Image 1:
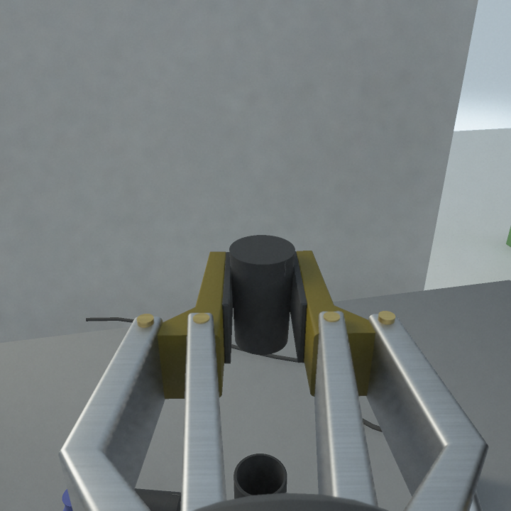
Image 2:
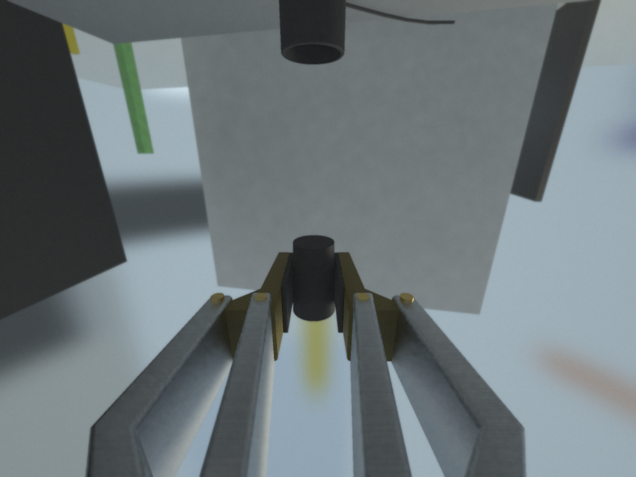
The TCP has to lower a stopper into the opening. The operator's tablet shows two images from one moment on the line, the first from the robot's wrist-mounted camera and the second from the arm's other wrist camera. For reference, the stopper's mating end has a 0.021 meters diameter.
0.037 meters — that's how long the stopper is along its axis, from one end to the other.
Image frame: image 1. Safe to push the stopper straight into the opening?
Yes. It's lined up and straight, so push it straight in.
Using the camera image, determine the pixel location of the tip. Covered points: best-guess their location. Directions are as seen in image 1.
[261, 338]
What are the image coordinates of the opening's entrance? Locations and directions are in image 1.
[260, 474]
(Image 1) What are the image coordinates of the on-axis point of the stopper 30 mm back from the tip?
[262, 267]
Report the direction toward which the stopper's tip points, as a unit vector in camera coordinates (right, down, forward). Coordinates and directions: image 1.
[0.00, 0.89, 0.46]
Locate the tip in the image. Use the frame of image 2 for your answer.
[313, 241]
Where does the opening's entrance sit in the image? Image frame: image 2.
[312, 55]
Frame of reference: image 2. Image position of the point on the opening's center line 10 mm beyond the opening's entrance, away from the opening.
[312, 85]
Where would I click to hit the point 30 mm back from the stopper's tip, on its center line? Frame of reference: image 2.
[313, 296]
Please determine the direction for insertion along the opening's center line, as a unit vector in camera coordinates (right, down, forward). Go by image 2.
[0.00, -0.94, -0.33]
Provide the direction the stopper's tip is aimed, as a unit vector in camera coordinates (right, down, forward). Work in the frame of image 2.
[0.00, -0.94, -0.33]
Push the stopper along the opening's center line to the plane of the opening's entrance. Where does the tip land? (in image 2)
[312, 55]
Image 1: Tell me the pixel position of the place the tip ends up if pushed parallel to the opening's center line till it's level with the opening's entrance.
[260, 474]
